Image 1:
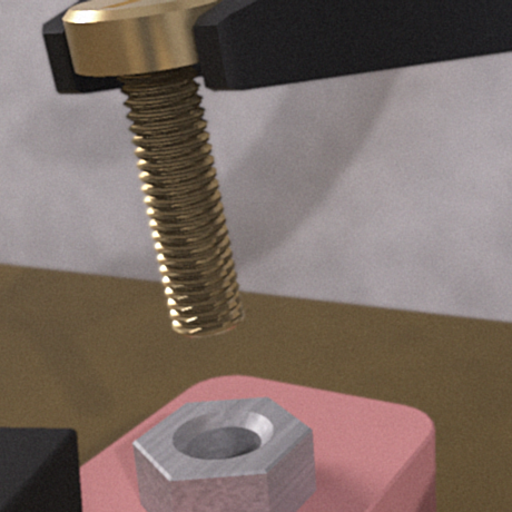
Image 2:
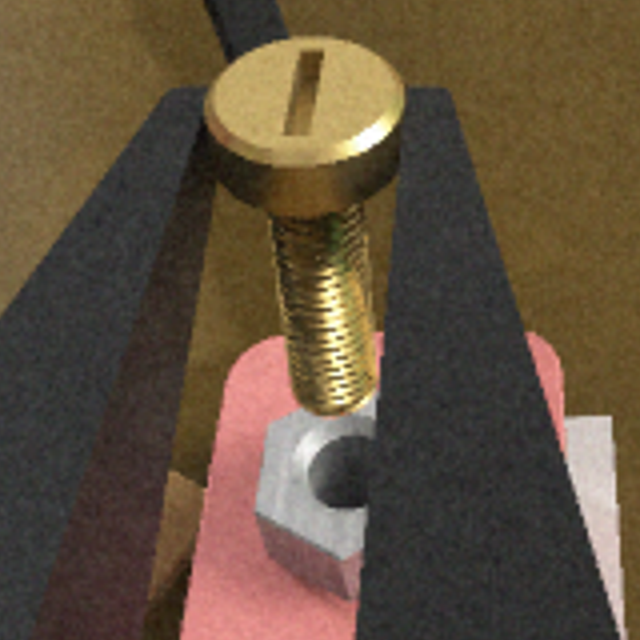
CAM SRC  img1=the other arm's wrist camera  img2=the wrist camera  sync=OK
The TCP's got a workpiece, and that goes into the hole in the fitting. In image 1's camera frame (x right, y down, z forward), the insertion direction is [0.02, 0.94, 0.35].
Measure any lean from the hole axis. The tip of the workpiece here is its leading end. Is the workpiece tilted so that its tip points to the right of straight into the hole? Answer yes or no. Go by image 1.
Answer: yes
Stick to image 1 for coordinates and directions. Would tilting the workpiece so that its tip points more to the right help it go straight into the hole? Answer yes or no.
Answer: no
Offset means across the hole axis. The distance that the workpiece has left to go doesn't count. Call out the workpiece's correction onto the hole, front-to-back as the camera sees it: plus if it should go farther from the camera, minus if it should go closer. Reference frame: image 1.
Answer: -0.7 mm
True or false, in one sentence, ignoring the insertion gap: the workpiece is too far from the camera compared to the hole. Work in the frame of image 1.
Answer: True, it is too far from the camera.
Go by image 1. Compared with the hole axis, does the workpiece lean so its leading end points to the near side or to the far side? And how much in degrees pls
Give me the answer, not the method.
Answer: 0.8° to the far side
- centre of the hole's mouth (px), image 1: (223, 433)
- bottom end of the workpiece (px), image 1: (209, 322)
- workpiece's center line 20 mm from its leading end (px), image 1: (180, 181)
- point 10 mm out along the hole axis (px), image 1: (216, 369)
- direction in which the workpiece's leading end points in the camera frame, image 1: [0.11, 0.92, 0.38]
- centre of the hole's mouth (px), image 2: (348, 463)
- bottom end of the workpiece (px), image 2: (334, 384)
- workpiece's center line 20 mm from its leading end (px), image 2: (321, 261)
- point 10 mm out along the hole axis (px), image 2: (336, 416)
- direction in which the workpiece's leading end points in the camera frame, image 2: [0.00, 0.79, 0.62]
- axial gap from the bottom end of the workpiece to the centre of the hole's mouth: 16.9 mm
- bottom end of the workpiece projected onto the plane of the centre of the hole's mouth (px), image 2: (353, 466)
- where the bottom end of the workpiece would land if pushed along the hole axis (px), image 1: (220, 431)
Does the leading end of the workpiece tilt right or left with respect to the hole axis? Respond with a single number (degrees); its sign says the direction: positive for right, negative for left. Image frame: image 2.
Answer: -4.9
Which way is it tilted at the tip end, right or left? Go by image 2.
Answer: left
